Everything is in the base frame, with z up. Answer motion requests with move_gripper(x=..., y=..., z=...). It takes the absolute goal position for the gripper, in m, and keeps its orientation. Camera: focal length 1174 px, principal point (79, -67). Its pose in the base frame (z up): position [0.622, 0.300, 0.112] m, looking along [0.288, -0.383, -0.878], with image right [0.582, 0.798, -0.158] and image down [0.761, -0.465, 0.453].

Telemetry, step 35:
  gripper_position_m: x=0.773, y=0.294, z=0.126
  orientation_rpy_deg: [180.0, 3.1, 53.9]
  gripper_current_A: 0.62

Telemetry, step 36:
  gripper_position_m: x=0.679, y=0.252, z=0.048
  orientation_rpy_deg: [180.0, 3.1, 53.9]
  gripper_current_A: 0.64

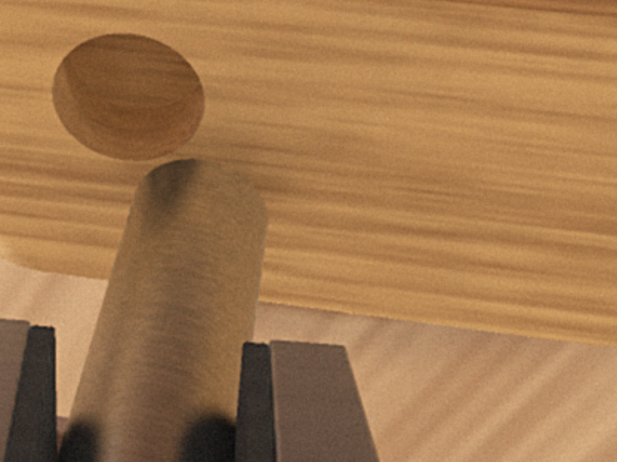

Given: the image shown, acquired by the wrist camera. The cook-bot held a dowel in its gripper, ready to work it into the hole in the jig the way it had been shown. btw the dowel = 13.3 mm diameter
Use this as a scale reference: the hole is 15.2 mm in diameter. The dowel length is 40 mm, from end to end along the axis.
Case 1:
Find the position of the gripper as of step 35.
x=0.773, y=0.294, z=0.126
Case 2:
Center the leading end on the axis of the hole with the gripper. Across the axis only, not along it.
move_gripper(x=0.667, y=0.251, z=0.048)
